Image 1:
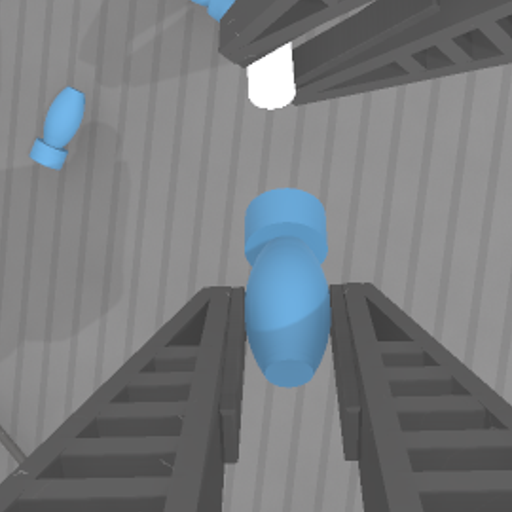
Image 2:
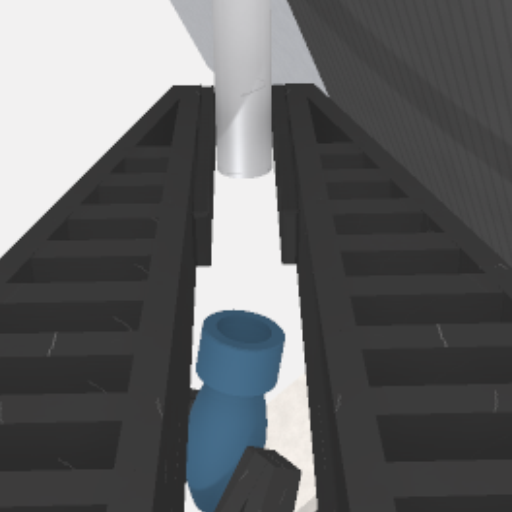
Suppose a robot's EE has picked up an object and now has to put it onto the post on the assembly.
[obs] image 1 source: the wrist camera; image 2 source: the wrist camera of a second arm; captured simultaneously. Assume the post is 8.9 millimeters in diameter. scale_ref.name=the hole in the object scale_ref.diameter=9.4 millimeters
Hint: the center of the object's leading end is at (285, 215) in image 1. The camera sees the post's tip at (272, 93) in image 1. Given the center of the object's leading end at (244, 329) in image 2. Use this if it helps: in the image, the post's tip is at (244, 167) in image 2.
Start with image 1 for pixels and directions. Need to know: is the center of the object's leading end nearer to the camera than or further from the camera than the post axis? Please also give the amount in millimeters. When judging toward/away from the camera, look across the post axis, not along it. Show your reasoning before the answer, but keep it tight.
Image 1: leading end at (285, 215), post at (272, 93)
Image 2: leading end at (244, 329), post at (244, 167)
Let g be the gap along the axis, d the offset away from image 1's camera, and s the offset to the right in image 1
s ≈ 0.8 mm
In image 1 it looks 21.1 mm out along the axis: 0.76 g + 0.65 d = 21.1
In image 2 it looks 27.1 mm out along the axis: 0.92 g - 0.26 d + 0.31 s = 27.1
Solving: g = 28.8 mm, d = -1.3 mm
So: Nearer, 1.3 mm
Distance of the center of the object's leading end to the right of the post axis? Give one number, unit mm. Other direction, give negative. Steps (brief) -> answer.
Leading end at (285, 215), post at (272, 93)
Gap along the axis ≈ 28.9 mm
Pushed straight on, it lands at (276, 88)
Its miss has a component of 4.4 px to the right
Scale that way ≈ 5.24 px/mm
Offset = 4.4 / 5.24 = 0.8 mm
So: 0.8
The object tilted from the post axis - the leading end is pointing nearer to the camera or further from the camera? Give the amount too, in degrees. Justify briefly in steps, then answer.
If it were straight, the object would be seen about 57° from end-on
It's seen about 46° from end-on
Its tail end leans 57 - 46 = 11° nearer to the camera, so its leading end points further from the camera
So: Further, 11°
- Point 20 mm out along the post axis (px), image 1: (277, 179)
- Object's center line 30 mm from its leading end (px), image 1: (288, 355)
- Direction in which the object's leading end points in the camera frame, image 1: [0.00, -0.77, 0.64]
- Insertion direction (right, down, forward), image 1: [-0.05, -0.88, 0.48]
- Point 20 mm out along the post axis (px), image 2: (246, 277)
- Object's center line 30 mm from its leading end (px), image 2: (217, 484)
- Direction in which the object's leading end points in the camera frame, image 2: [0.16, -0.96, -0.21]
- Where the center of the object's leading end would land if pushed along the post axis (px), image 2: (241, 171)
